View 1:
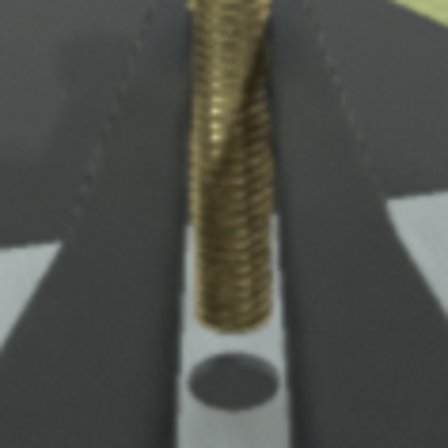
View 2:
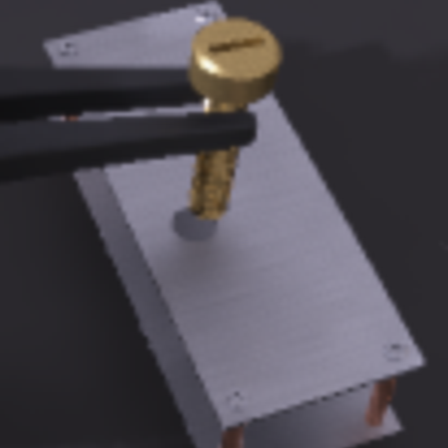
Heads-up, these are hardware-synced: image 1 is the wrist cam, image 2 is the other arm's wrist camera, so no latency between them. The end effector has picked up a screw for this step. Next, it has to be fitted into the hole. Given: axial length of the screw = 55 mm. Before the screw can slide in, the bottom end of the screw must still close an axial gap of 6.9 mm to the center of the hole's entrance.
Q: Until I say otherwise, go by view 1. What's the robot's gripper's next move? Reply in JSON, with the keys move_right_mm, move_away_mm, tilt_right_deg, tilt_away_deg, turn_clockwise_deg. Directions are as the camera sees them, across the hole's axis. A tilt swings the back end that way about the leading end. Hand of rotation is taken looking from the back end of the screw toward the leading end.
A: {"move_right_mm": 0.0, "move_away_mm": -3.0, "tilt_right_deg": 0, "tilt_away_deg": -4, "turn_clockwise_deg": 0}
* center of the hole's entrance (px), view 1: [234, 380]
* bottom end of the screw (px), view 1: [233, 315]
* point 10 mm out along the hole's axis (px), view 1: [233, 307]
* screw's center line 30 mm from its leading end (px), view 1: [230, 82]
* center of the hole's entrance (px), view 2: [194, 224]
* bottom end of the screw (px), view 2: [207, 205]
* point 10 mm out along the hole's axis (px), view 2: [196, 198]
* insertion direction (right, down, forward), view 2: [-0.02, 0.44, 0.90]
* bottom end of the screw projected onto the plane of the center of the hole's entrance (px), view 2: [206, 222]
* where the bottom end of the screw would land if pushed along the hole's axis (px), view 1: [234, 365]
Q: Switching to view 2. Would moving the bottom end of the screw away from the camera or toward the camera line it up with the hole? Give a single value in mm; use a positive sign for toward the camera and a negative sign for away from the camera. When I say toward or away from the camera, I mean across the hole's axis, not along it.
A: +1
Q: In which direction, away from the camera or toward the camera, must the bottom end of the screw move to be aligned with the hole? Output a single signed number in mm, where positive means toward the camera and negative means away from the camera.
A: +1
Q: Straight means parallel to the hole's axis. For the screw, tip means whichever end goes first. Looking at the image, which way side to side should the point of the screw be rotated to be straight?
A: Right
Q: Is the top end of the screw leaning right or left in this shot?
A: Right.
